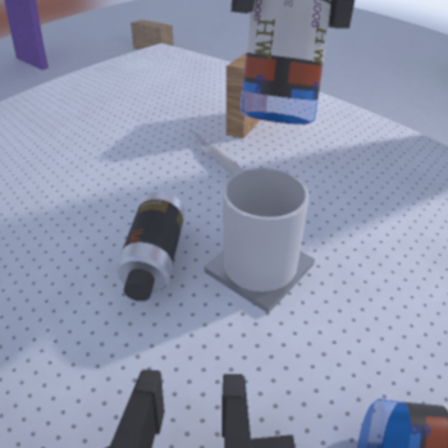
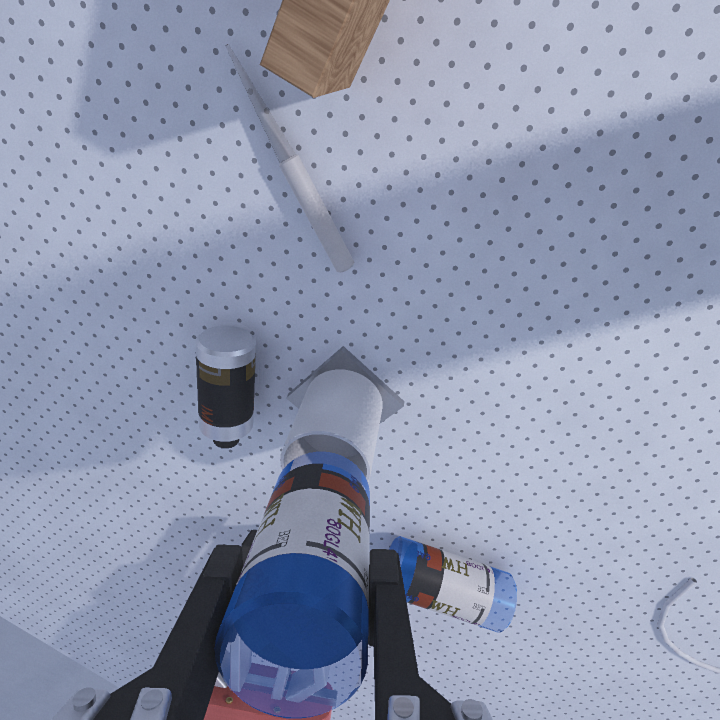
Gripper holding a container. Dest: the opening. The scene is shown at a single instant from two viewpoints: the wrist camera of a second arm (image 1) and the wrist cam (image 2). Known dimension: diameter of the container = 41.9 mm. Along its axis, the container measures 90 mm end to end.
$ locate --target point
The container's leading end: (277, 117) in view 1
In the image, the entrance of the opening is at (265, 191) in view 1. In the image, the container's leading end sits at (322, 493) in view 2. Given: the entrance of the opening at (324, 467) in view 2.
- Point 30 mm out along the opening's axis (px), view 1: (268, 145)
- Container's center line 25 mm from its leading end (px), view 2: (316, 525)
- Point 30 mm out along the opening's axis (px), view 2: (312, 511)
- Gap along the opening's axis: 36 mm
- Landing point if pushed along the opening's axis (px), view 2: (337, 440)
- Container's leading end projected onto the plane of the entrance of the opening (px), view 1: (273, 171)

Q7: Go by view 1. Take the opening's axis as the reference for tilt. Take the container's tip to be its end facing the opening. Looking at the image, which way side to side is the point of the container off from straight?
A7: Left

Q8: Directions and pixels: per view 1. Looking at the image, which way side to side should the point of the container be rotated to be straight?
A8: Right

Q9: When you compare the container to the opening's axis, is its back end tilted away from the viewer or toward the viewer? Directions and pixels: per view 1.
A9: Away

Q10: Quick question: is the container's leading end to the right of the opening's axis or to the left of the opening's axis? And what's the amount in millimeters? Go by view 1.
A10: 4 mm right

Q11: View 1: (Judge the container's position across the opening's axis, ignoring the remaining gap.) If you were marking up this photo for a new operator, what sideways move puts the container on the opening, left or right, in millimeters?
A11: Left, 4 mm

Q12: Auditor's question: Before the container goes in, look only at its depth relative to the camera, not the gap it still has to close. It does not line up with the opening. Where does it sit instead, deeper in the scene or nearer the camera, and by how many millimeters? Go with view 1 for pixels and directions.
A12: Deeper in the scene, 21 mm

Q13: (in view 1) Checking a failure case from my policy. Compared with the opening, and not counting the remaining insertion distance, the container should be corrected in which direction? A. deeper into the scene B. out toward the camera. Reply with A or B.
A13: B

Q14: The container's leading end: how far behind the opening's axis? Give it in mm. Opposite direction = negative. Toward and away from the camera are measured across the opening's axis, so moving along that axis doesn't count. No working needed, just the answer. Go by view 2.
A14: -21

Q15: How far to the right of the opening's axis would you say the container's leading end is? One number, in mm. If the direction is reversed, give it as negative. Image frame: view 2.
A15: 2
